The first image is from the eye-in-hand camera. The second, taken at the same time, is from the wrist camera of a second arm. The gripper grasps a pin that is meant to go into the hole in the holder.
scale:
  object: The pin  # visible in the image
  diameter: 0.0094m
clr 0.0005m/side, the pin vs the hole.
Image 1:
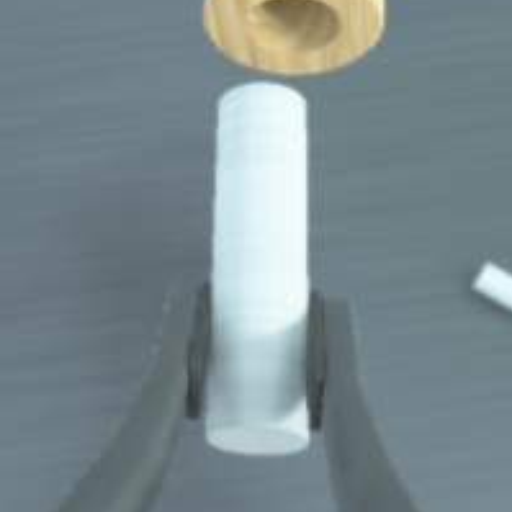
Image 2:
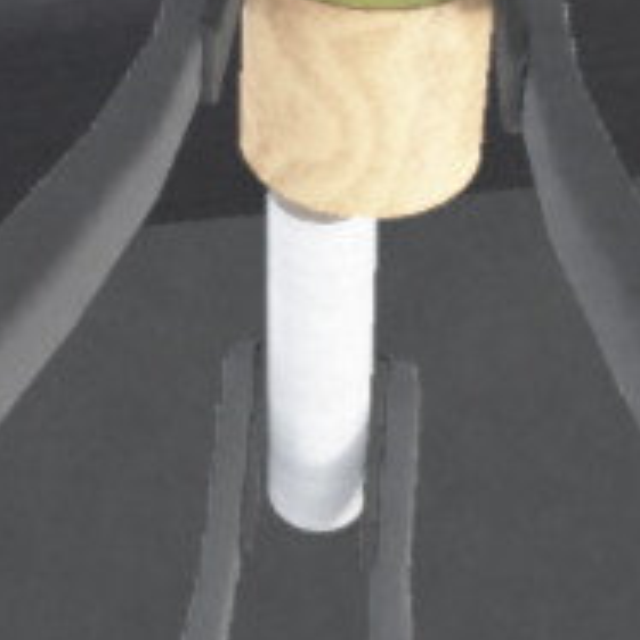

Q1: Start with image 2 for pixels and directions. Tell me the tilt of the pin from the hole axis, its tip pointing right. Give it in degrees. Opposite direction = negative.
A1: -1

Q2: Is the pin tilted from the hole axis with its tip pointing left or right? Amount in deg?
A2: 1° left

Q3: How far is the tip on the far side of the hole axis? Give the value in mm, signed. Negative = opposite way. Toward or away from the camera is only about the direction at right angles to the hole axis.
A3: +4.2

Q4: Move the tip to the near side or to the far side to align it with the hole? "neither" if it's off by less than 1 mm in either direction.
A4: Near side
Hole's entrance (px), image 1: (292, 25)
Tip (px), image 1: (261, 106)
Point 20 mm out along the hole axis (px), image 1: (288, 184)
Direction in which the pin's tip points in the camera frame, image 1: [0.07, -0.85, 0.52]
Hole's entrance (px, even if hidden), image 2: (358, 142)
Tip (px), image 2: (322, 186)
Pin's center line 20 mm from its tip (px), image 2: (319, 360)
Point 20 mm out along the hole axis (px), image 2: (347, 333)
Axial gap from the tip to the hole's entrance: 8.1 mm
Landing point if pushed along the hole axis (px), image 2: (326, 108)
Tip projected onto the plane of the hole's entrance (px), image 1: (264, 46)
